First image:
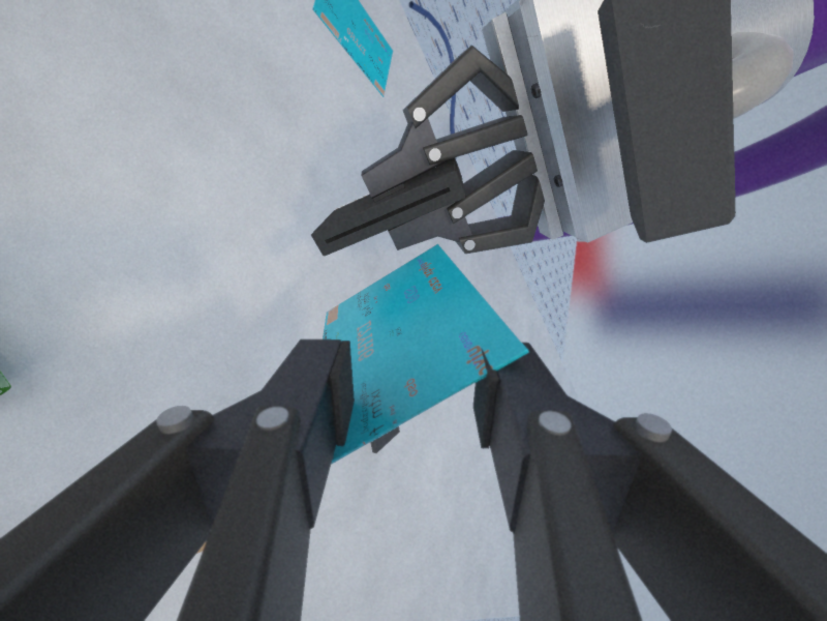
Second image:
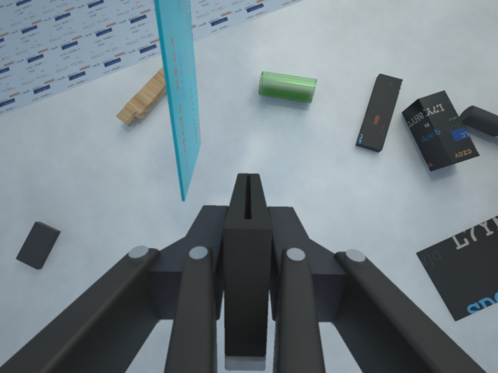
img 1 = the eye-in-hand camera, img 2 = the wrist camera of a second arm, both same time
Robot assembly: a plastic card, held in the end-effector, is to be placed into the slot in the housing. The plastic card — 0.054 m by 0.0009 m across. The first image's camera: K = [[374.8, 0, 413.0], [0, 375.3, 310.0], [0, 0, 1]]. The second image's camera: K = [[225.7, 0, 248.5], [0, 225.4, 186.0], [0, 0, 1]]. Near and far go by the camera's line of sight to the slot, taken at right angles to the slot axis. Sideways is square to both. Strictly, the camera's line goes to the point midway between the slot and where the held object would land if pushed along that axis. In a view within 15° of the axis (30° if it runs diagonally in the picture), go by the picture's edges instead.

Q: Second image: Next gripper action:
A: Swing the plastic card's back end 14° away from the viewer, pivoting on its tip. Twist it 6° clockwise, as seen from its back end. Move the plastic card 19.8 mm to the right and 13.3 mm toward the viewer. Then guide it straight in.

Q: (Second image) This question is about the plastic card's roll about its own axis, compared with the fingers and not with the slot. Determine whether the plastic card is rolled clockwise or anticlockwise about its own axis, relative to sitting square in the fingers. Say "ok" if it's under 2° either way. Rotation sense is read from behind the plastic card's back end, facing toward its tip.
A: Anticlockwise
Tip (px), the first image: (381, 279)
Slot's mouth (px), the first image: (384, 216)
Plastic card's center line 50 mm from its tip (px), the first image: (394, 335)
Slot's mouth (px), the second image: (248, 189)
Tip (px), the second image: (194, 165)
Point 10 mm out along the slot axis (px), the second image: (248, 161)
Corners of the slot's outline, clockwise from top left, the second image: (246, 175), (250, 175), (251, 218), (244, 218)
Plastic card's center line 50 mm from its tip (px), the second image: (178, 3)
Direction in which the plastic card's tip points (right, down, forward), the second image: [-0.02, 0.88, 0.47]
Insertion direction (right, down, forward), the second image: [-0.02, 0.97, 0.24]
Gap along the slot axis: 6.8 mm
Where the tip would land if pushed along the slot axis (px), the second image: (194, 181)
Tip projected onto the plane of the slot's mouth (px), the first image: (384, 272)
